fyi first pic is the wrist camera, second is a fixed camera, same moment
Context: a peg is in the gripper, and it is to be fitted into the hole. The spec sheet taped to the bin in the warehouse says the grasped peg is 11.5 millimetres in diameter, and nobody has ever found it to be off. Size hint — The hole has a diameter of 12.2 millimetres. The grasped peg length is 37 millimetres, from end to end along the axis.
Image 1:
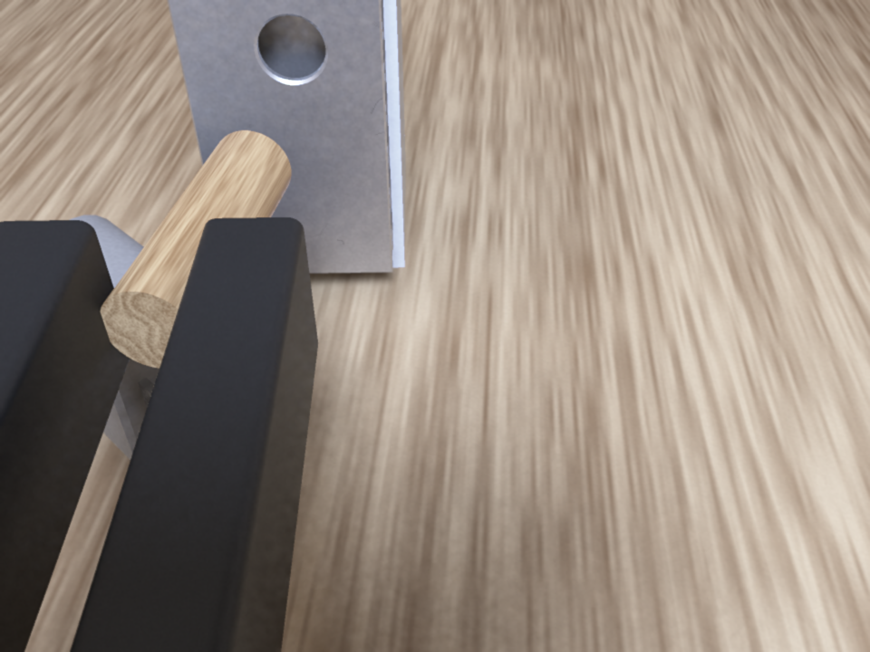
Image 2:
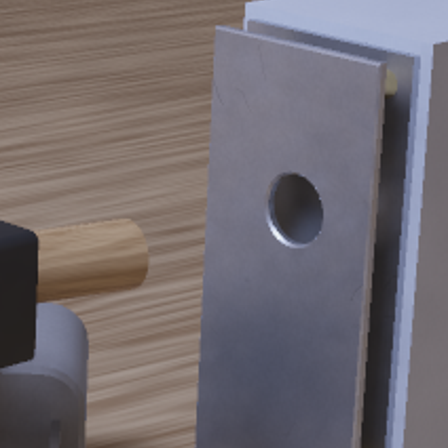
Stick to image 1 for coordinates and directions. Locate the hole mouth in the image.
[291, 50]

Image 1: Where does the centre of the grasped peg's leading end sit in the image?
[253, 166]

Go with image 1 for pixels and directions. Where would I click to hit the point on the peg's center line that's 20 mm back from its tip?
[204, 243]

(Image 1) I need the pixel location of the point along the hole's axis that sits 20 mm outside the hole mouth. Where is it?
[278, 102]

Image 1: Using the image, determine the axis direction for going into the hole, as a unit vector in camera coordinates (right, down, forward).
[-0.02, -0.67, 0.75]

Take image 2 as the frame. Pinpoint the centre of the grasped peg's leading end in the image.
[128, 254]

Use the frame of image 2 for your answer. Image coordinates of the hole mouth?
[293, 210]

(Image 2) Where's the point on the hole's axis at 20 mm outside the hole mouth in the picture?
[212, 231]

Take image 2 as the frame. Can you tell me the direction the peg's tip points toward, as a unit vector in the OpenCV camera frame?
[0.85, -0.13, 0.51]

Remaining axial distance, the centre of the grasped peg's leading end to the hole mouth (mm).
37.7 mm

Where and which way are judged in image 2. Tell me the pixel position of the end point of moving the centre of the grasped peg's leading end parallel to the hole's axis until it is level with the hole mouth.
[285, 213]

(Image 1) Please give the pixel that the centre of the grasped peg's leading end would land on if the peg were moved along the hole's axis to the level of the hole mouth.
[282, 55]

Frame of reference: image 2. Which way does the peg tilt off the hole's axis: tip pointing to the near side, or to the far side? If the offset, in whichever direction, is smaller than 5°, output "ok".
Near side

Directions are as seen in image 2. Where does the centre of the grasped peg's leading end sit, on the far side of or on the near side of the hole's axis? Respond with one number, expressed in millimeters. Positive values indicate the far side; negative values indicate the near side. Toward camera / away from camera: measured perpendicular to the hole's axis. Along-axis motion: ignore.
2.0

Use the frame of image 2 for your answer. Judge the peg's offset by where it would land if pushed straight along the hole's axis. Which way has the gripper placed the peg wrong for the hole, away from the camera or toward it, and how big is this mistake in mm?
Away from the camera, 2.0 mm.
